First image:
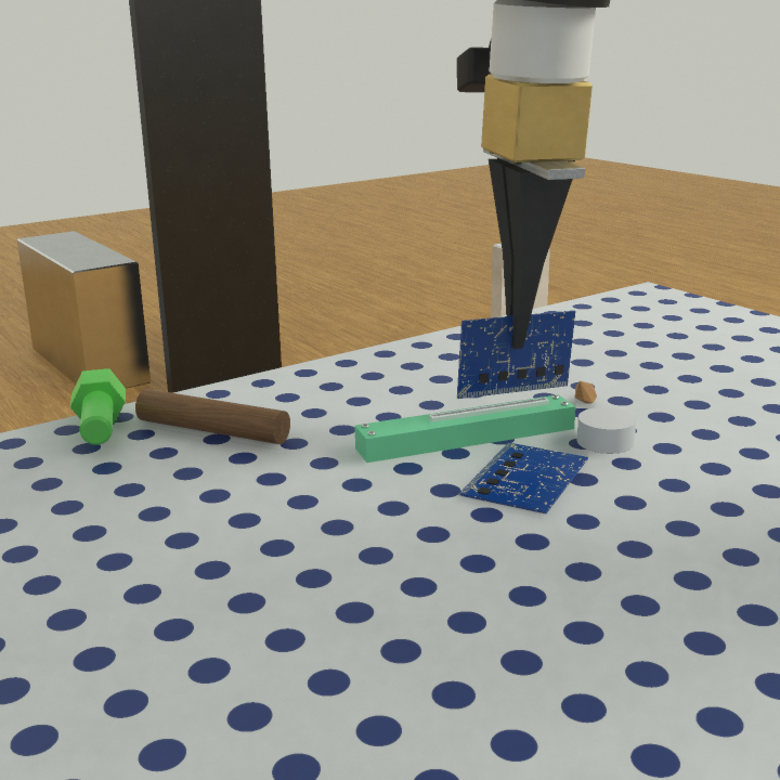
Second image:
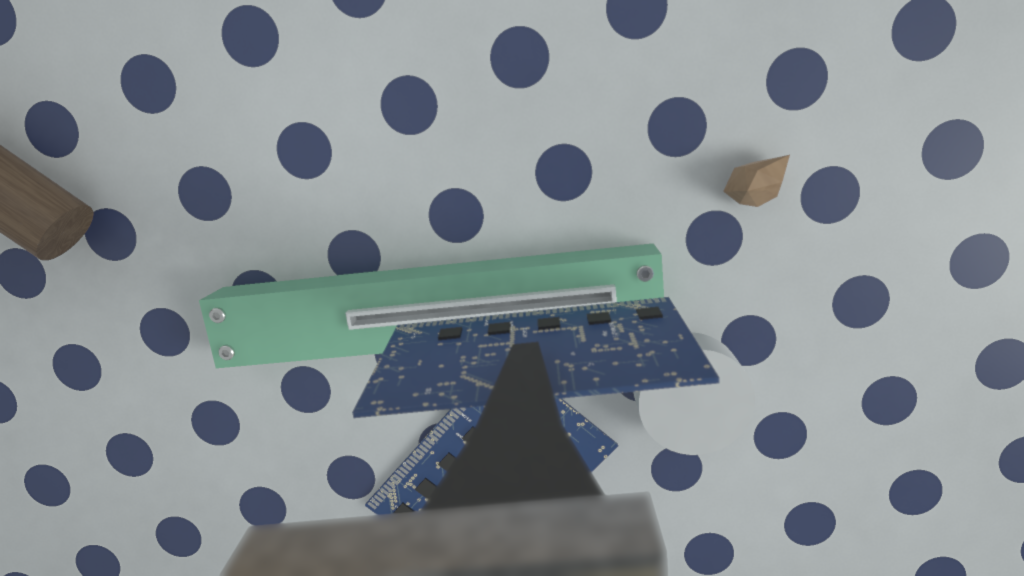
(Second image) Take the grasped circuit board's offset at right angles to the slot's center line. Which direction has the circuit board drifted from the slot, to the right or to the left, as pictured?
It has drifted to the right.
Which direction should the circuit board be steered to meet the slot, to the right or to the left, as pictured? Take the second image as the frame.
It should be steered to the left.
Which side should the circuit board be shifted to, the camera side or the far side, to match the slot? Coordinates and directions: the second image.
The far side, 5.2 mm.
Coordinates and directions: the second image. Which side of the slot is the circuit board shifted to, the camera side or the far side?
The camera side, 5.2 mm.
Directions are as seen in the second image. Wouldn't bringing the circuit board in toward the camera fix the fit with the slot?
No
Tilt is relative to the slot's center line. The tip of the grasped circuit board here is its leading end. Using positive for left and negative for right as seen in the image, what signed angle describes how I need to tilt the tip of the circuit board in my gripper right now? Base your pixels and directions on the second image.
-3°
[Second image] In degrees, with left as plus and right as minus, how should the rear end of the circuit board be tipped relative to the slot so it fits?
+3°
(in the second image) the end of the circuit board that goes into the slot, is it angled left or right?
left
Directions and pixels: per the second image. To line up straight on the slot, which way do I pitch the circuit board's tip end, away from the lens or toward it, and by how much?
Away from the lens, 2°
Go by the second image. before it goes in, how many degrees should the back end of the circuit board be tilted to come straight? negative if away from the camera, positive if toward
+2°
